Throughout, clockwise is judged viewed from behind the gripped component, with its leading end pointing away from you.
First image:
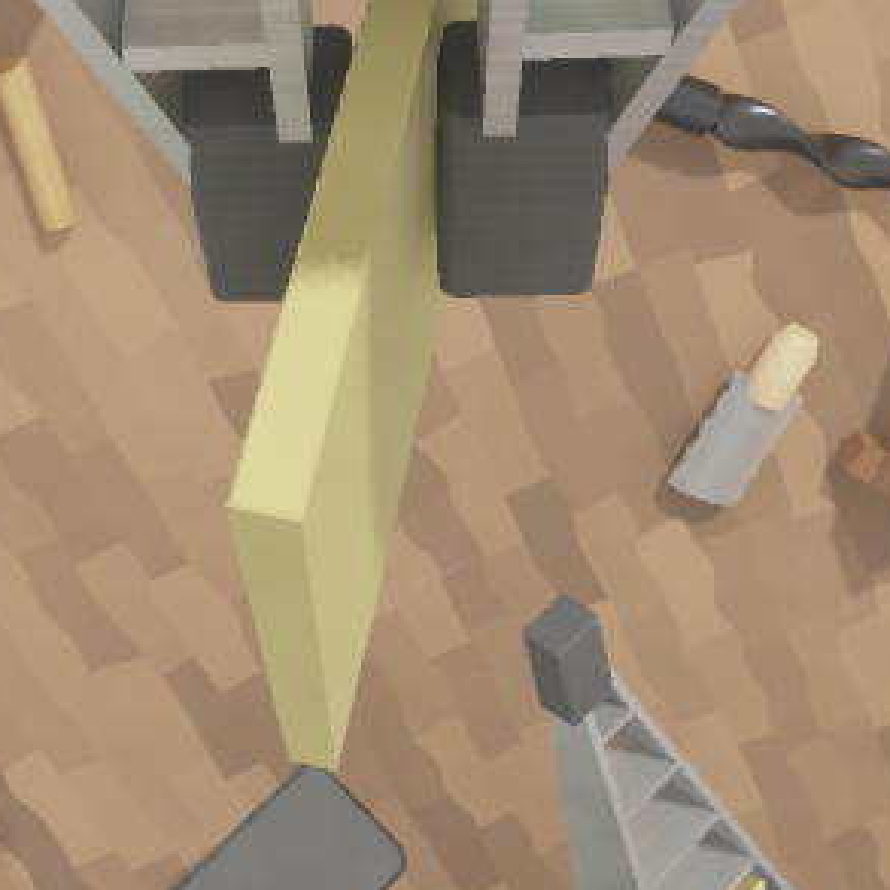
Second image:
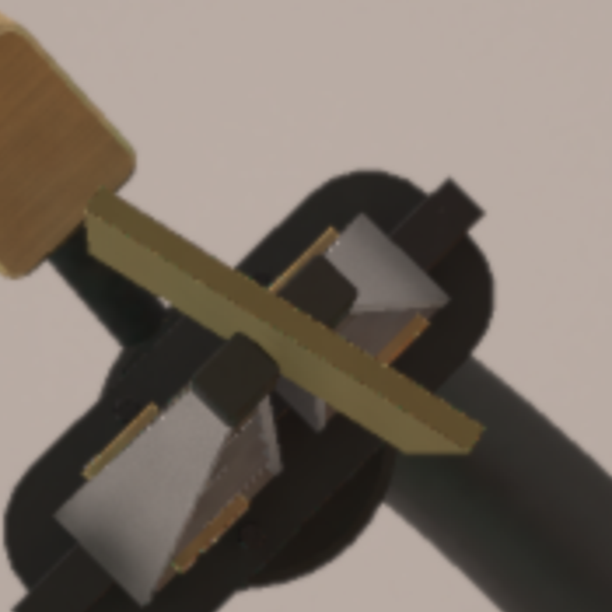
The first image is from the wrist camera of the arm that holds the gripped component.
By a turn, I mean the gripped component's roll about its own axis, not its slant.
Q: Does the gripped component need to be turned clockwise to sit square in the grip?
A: No

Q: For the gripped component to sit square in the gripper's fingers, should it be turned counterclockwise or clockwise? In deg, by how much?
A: Counterclockwise, 13 deg
